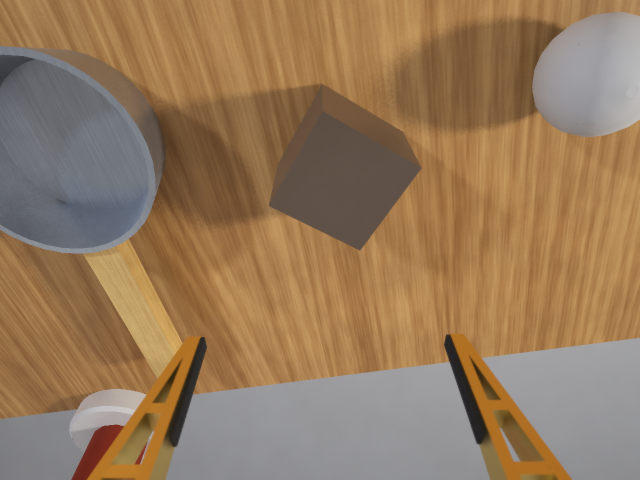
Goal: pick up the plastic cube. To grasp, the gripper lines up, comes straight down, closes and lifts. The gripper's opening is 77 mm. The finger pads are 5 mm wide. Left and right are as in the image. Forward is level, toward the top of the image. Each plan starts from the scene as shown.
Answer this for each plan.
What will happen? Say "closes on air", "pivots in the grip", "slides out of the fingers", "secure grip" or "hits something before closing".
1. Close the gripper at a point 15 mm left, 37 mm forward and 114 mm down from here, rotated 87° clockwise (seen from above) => hits something before closing
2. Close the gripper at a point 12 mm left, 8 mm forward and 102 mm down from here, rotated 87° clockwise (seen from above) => slides out of the fingers
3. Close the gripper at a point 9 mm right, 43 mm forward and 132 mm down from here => slides out of the fingers
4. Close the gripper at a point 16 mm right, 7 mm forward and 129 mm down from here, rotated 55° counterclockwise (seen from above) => secure grip
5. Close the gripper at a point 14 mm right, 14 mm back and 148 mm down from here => hits something before closing
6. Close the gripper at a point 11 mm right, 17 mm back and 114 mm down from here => slides out of the fingers
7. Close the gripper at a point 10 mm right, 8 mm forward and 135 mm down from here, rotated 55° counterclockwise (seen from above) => secure grip
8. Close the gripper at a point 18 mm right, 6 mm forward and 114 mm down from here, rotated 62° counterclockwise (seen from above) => secure grip
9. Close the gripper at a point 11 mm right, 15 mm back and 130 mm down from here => slides out of the fingers
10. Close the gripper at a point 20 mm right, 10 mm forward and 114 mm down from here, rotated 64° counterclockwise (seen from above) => secure grip
